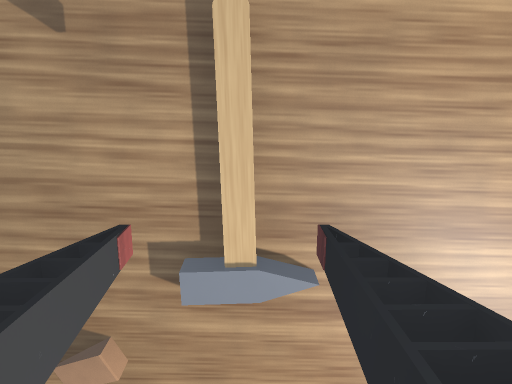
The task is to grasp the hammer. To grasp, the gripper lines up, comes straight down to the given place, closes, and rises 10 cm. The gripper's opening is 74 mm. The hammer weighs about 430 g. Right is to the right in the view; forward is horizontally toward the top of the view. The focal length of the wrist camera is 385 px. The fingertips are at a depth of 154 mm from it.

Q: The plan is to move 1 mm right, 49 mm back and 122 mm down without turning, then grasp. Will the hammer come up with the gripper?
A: Yes.

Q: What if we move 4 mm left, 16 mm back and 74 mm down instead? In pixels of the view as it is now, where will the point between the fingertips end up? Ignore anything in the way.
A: (227, 221)

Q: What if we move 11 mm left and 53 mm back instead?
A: (202, 354)
